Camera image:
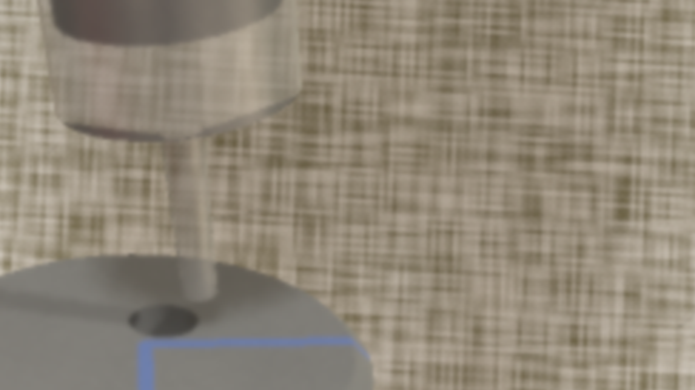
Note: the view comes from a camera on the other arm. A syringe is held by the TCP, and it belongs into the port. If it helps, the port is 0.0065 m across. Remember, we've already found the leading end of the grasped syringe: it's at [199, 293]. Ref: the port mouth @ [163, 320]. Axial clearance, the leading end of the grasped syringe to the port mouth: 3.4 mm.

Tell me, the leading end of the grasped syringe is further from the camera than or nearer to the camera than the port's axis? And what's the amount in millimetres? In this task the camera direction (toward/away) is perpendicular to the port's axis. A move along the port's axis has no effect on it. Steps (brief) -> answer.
Tip at [199, 293], port at [163, 320]
Gap along the axis ≈ 3.4 mm
Pushed straight in, it lands at [200, 327]
Its miss has a component of 6.8 px nearer to the camera
Scale that way ≈ 5.11 px/mm
Offset = 6.8 / 5.11 = 1.3 mm
So: 1.3 mm nearer
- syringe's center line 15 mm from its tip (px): [181, 127]
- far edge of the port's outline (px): [163, 304]
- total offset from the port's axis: 3.6 mm
